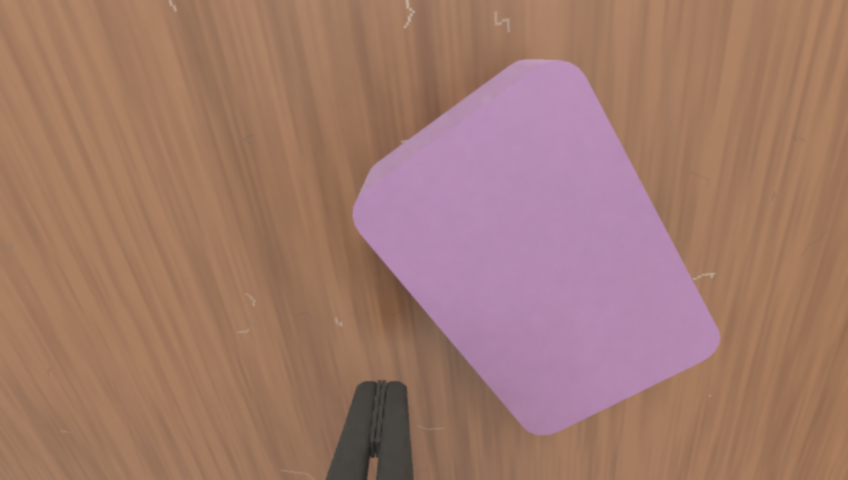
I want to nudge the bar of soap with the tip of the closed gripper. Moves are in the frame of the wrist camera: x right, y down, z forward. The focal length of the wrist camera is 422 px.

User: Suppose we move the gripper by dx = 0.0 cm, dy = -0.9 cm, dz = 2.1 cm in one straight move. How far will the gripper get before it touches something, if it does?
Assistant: About 1.4 cm

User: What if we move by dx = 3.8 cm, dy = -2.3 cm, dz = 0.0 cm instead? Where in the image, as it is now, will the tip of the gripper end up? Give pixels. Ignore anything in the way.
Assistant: (528, 300)
